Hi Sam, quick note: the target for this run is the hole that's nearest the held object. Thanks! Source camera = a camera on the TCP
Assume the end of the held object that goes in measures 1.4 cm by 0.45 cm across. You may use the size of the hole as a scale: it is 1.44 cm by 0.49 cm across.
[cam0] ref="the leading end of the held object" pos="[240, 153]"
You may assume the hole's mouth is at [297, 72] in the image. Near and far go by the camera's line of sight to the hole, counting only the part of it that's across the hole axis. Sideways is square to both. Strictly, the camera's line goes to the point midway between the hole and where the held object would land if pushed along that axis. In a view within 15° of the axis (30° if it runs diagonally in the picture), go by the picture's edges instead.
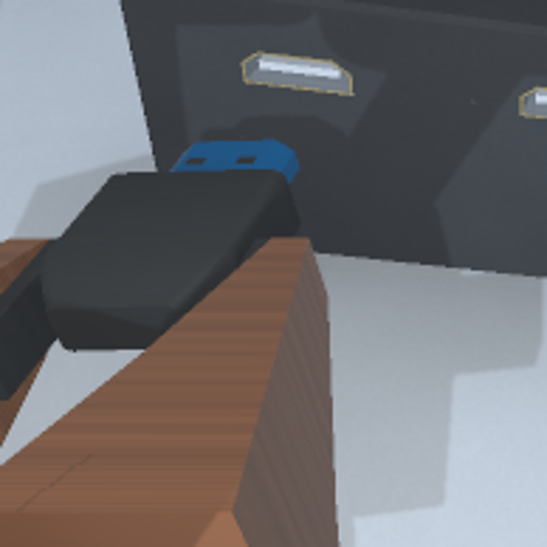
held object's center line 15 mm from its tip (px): [184, 234]
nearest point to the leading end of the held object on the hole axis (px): [240, 149]
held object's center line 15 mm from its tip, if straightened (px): [179, 236]
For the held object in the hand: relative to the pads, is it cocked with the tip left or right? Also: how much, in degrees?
2.6 degrees left
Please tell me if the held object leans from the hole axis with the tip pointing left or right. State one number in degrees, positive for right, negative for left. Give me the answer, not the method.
-1.1
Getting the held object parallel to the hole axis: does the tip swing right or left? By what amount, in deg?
1.1 degrees right
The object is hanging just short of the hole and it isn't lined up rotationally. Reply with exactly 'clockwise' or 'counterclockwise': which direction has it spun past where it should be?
counterclockwise
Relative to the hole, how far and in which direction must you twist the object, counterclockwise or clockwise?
Twist it 8.8° clockwise.
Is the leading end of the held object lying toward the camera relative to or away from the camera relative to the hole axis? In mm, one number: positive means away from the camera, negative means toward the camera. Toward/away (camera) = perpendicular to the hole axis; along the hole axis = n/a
0.7
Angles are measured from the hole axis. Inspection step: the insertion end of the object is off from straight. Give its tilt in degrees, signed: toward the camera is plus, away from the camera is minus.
-2.8°
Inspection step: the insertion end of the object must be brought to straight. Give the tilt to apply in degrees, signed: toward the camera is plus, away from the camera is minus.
2.8°
